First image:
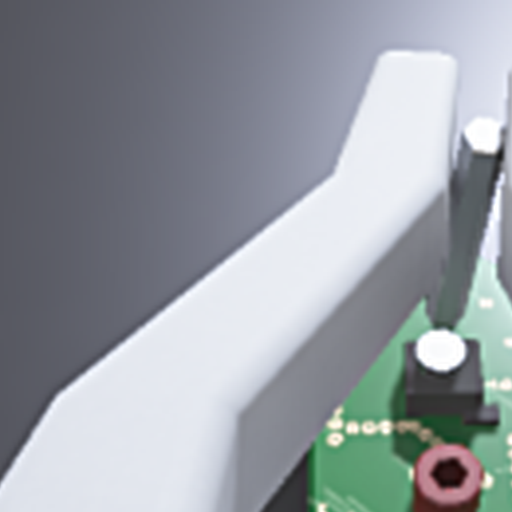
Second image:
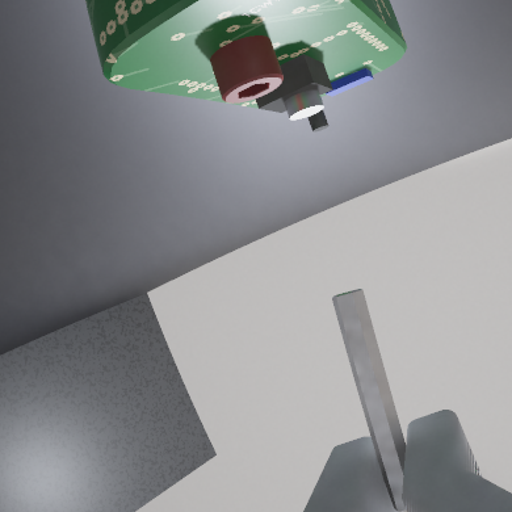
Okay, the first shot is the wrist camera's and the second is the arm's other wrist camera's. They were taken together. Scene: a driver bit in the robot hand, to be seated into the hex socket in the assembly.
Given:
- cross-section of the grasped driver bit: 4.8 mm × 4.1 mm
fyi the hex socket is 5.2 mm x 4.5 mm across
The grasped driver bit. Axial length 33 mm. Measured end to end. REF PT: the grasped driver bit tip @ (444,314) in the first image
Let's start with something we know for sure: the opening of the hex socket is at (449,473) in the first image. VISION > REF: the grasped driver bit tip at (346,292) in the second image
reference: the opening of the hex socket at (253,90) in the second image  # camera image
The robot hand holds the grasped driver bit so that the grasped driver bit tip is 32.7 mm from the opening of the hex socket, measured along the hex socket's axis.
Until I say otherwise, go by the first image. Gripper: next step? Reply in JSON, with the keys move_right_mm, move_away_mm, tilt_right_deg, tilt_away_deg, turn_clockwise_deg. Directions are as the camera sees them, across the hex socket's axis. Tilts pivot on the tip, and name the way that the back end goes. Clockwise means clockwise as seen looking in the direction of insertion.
{"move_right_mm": 2.9, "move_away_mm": -0.1, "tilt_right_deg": -4, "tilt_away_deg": 7, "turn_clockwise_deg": -9}
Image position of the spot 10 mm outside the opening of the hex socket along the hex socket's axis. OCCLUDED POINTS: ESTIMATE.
(454,430)
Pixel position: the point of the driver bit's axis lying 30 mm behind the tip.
(481,156)
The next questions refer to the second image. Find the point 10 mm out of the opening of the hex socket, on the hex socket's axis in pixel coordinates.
(275,152)
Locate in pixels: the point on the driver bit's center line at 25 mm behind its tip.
(392,455)
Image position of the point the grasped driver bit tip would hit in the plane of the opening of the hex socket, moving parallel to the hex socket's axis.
(271,82)
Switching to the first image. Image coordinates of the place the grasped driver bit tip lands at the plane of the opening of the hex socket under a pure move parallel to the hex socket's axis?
(427,470)
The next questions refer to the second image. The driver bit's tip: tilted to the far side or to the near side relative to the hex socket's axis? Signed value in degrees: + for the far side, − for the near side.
+6
